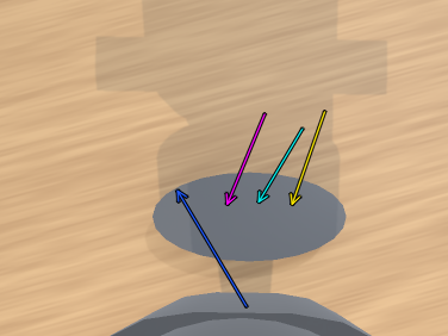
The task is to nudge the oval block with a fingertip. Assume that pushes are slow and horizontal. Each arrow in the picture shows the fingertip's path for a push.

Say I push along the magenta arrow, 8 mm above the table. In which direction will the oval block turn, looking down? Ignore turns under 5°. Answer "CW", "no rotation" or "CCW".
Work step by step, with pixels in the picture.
The push goes from [264, 113] to [227, 204].
In the picture, it goes mostly down.
The center of mass is at [249, 218].
The push's line passes left of the center of mass.
Pushing down, left of the center of mass, turns it counterclockwise.
Answer: CCW
